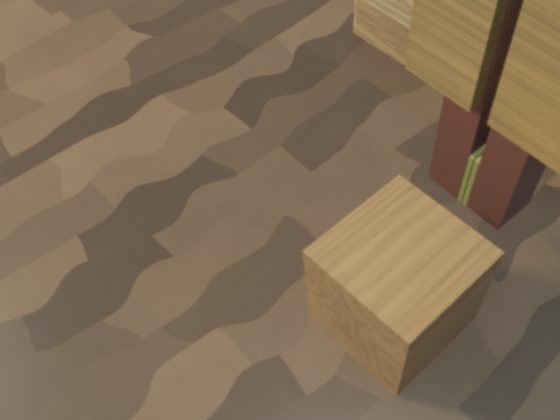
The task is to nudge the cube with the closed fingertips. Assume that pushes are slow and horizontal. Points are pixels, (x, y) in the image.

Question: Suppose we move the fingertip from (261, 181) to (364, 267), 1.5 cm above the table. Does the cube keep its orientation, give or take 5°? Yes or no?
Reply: Yes
